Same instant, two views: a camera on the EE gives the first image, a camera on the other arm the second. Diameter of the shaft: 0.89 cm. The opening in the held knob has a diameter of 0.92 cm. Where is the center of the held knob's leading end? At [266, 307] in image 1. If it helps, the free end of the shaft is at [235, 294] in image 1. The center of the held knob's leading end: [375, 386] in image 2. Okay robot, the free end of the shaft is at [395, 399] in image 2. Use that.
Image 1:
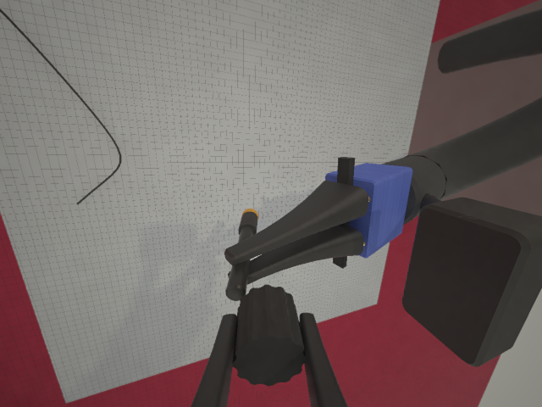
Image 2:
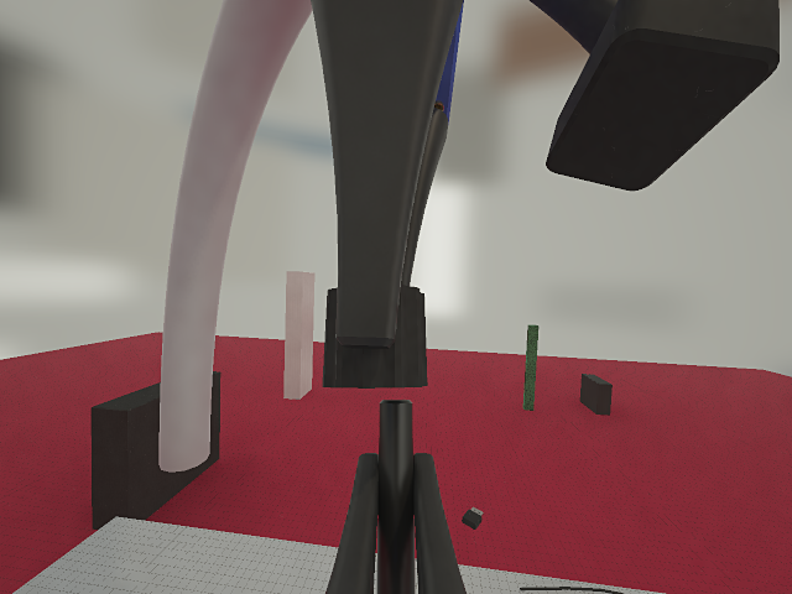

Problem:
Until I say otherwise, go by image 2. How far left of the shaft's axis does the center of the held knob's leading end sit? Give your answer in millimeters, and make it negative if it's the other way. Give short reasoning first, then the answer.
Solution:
Leading end at [375, 386], shaft at [395, 399]
Gap along the axis ≈ 3.3 mm
Pushed straight on, it lands at [374, 401]
Its miss has a component of 21.1 px left
Scale that way ≈ 4.0 px/mm
Offset = 21.1 / 4.0 = 5.3 mm
Answer: 5.3

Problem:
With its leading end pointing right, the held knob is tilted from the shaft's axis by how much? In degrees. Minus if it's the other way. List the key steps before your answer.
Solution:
Leading end at [375, 386]
10 mm back along its center line: [375, 343]
If it were straight, that would be at [375, 343]
The difference has a component of 0.3 px left
At about 4.14 px/mm, that's 0.3 / 4.14 = 0.1 mm
Its rear end leans asin(0.1 / 10) = 1° that way, so its leading end points right
Answer: 1

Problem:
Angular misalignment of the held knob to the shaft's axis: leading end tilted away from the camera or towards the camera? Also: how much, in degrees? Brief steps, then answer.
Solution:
Leading end at [375, 386]
10 mm back along its center line: [375, 343]
If it were straight, that would be at [375, 343]
The difference has a component of 0.3 px towards the camera
At about 0.66 px/mm, that's 0.3 / 0.66 = 0.5 mm
Its rear end leans asin(0.5 / 10) = 3° that way, so its leading end points away from the camera
Answer: 3° away

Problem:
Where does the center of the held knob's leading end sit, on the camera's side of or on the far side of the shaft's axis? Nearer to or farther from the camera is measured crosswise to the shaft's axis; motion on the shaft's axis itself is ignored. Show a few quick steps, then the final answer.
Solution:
Image 2: leading end at [375, 386], shaft at [395, 399]
Image 1: leading end at [266, 307], shaft at [235, 294]
Let g be the gap along the axis, d the offset away from image 2's camera, and s the offset to the right in image 2
s ≈ -5.3 mm
In image 2 it looks 3.0 mm out along the axis: 1.0 g + 0.02 d = 3.0
In image 1 it looks 14.0 mm across the axis (right is positive): -0.96 d - 0.29 s = 14.0
Solving: g = 3.3 mm, d = -13.0 mm
Answer: Camera's side
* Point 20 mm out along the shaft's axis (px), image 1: [227, 339]
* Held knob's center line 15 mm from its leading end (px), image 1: [268, 341]
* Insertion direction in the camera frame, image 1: [-0.02, -0.35, 0.94]
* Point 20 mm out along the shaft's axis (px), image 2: [395, 327]
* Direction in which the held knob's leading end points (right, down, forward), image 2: [0.01, 0.97, -0.25]
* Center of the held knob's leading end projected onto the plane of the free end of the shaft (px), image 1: [266, 301]

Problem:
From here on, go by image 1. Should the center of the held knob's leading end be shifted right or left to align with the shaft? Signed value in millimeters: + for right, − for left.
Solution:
-13.8

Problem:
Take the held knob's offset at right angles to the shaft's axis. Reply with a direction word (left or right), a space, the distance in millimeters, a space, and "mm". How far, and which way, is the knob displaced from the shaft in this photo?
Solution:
right 13.8 mm
